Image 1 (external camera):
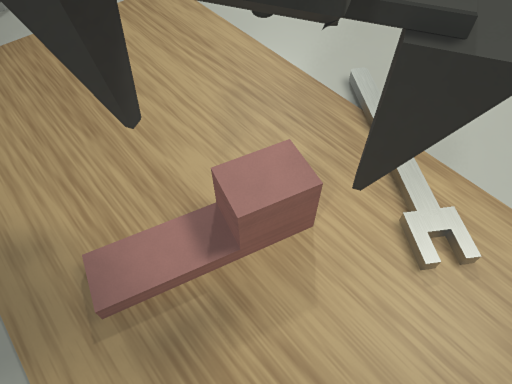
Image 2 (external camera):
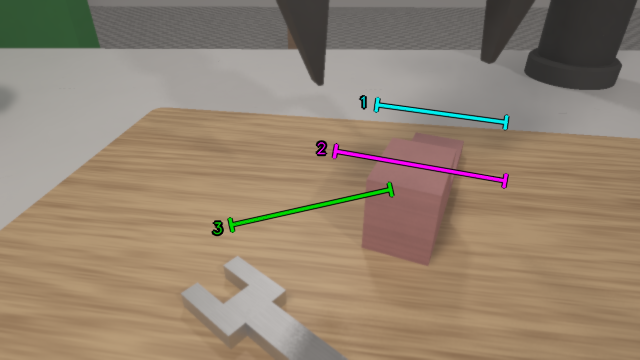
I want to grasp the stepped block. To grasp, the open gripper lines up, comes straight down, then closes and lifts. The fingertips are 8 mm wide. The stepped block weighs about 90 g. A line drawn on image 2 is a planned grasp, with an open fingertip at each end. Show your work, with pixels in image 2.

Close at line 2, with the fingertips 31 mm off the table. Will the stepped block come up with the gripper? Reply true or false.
Open fingertips: (335, 151) and (505, 180)
Way in: clear.
The fingers overlap it by 12 mm from their tips.
Width at the pads: 35 mm
Once gripped, the pads press on it head-on.
Weight: about 90 g
Center of mass: (415, 187), 1 mm horizontally from the middle of where it's gripped
The pads can hold that.
Answer: true
